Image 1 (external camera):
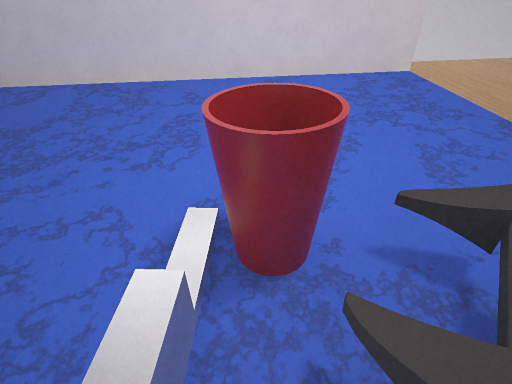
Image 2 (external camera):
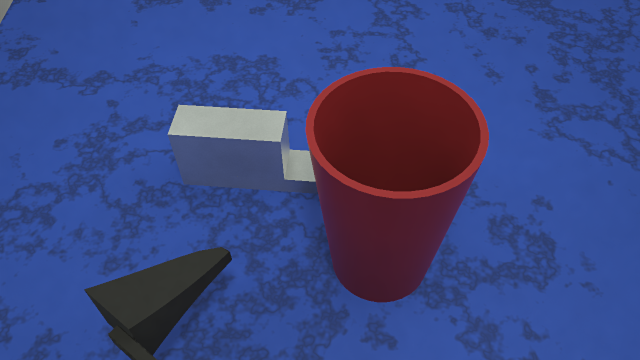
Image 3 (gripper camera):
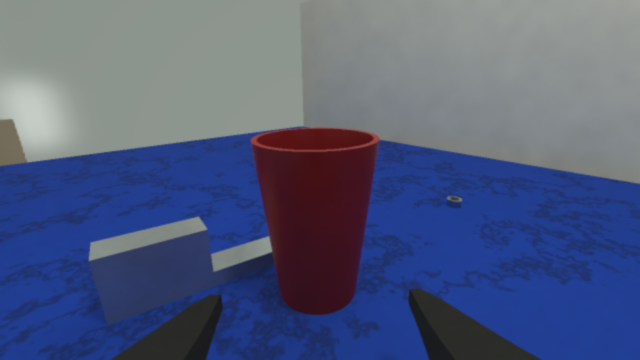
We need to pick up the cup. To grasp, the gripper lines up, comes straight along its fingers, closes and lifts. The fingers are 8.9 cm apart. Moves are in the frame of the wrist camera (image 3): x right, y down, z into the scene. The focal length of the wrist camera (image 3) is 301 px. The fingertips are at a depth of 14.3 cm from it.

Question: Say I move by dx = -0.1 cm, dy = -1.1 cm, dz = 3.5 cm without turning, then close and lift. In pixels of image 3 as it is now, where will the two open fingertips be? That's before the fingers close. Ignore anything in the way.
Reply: (240, 258) and (390, 254)

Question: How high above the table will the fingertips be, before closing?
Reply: 4.7 cm

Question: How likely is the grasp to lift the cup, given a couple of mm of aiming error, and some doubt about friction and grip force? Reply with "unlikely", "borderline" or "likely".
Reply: unlikely
